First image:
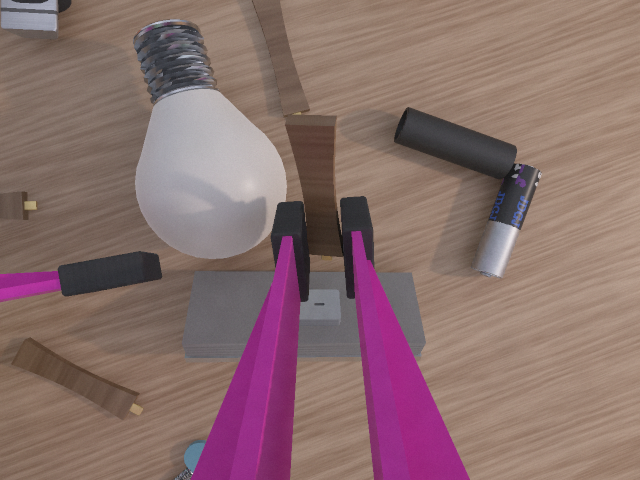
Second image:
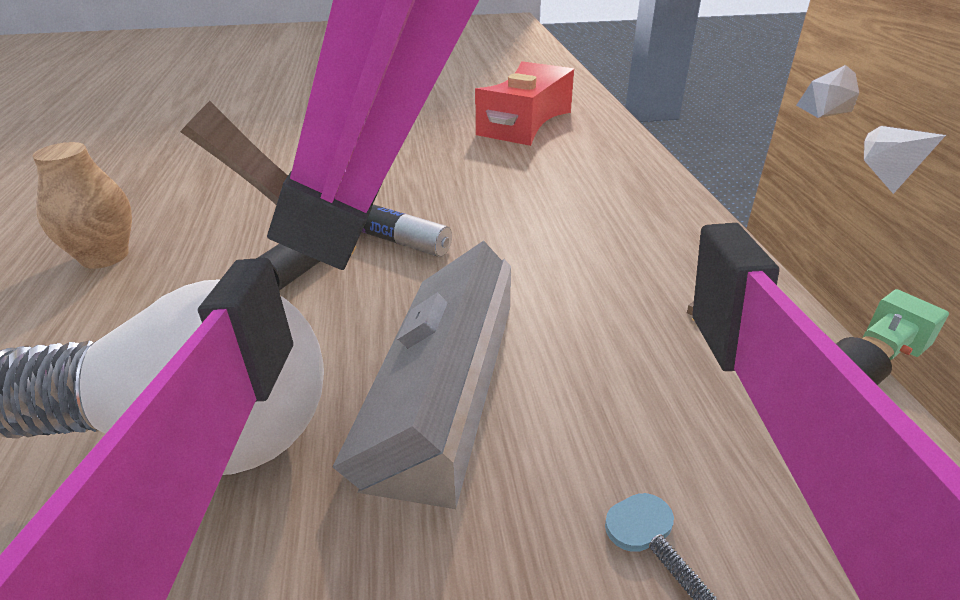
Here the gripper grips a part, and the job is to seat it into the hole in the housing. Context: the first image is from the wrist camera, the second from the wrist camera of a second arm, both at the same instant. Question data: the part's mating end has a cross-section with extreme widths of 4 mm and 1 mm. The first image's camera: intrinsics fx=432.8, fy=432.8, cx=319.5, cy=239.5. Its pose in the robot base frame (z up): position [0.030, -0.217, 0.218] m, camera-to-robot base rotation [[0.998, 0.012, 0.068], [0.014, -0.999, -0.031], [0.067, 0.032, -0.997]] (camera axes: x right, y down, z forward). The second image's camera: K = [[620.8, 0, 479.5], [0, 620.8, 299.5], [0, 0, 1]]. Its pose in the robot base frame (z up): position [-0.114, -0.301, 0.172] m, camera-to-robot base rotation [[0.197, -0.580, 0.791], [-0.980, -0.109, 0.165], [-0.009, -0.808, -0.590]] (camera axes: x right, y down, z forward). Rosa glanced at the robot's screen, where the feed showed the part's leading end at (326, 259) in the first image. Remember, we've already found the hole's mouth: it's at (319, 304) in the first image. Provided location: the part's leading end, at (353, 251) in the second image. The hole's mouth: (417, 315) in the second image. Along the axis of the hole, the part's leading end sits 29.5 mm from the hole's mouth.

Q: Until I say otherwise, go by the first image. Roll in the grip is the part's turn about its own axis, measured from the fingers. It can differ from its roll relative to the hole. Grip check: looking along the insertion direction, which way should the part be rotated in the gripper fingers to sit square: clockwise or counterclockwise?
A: Counterclockwise
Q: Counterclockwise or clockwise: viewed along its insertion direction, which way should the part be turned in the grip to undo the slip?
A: It should be turned counterclockwise in the grip.
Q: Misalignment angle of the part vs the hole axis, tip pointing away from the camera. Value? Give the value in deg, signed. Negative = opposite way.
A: 2
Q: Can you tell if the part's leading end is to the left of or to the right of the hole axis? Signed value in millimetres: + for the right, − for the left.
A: 1
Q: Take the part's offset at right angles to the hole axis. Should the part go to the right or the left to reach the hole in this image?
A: The left
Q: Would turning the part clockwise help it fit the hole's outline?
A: No.
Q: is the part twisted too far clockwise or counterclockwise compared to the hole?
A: clockwise
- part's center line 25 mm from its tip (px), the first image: (321, 211)
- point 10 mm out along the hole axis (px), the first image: (320, 290)
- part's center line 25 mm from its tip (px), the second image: (290, 197)
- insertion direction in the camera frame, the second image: [0.65, 0.68, 0.34]
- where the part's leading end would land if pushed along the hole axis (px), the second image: (417, 314)
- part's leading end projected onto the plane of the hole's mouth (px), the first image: (321, 303)
